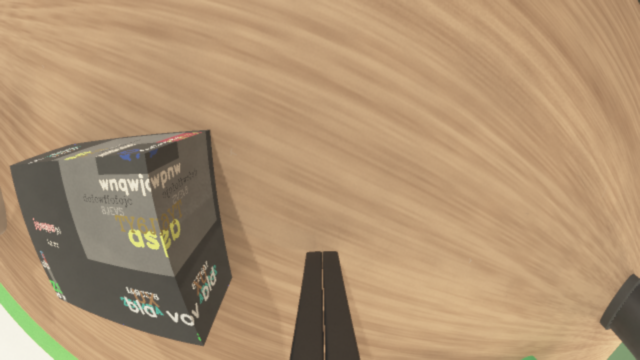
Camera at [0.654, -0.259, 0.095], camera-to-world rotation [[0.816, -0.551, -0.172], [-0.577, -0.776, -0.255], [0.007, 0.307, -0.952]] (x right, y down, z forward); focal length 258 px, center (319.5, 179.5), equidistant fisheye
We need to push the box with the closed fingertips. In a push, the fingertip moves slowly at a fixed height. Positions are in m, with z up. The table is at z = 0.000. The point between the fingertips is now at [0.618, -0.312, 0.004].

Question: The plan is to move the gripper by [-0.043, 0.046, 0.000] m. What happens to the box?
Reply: It slides along with almost no turn.
